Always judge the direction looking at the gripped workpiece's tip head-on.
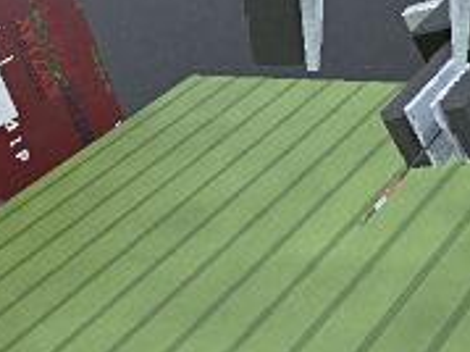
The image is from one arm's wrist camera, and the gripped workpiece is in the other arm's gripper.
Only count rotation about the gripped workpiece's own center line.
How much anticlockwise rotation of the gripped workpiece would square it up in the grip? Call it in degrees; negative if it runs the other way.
-29
